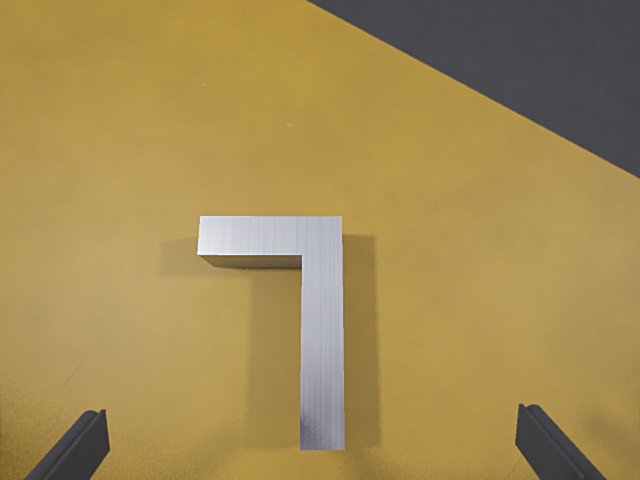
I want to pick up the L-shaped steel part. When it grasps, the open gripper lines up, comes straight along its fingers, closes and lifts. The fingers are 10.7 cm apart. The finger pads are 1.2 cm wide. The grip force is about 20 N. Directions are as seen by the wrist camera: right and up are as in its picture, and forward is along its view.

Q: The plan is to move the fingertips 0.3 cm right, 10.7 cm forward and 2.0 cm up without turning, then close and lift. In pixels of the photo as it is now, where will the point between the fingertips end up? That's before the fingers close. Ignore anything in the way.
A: (322, 296)

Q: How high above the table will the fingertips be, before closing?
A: 0.8 cm

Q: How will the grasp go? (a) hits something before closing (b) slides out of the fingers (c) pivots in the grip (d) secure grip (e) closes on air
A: d

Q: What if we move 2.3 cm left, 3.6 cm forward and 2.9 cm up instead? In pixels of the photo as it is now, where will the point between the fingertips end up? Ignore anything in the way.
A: (250, 298)

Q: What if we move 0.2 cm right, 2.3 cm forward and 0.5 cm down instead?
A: (320, 409)

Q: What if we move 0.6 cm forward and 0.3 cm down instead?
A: (313, 426)

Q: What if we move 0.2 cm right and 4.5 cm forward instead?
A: (321, 372)

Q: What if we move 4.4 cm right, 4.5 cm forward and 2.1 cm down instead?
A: (434, 428)

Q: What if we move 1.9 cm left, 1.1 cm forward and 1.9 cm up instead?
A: (250, 345)

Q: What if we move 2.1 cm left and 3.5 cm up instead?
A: (235, 292)
